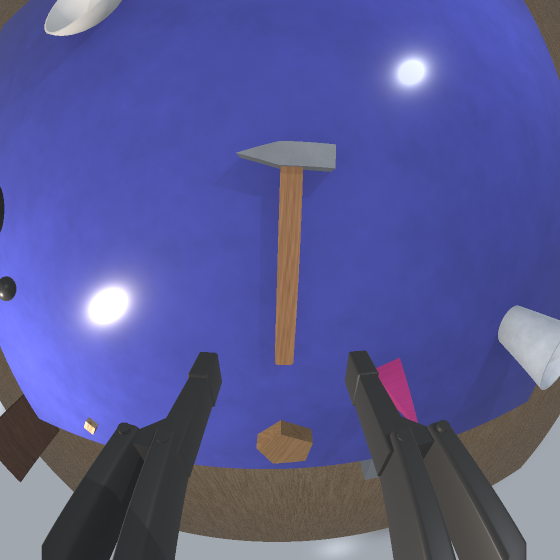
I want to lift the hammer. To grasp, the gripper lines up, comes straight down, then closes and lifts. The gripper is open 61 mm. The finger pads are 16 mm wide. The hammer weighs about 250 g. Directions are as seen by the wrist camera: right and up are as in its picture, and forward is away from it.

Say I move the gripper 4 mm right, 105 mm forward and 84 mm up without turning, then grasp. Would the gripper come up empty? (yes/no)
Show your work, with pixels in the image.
Open fingertips: [251, 233] and [320, 232]
Their height above the table: 5 mm
Way in: clear.
The fingers overlap it by 11 mm from their tips.
Width at the pads: 19 mm
Once gripped, the pads press on it head-on.
Weight: about 250 g
Center of mass: [294, 171], 54 mm horizontally from the middle of where it's gripped
The pads can hold that.
Answer: no

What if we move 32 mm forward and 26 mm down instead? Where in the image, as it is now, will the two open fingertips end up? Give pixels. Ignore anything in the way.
[234, 389] and [331, 388]

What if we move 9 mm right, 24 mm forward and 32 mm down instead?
[246, 404] and [346, 401]

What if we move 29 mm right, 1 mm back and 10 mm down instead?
[280, 390] and [398, 381]

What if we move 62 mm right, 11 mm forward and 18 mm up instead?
[343, 327] and [440, 320]

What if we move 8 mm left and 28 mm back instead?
[183, 390] and [343, 392]

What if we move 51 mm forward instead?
[237, 342] and [327, 342]

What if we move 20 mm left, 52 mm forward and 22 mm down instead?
[211, 370] and [297, 372]

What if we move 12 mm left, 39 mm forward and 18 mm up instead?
[214, 319] and [311, 319]
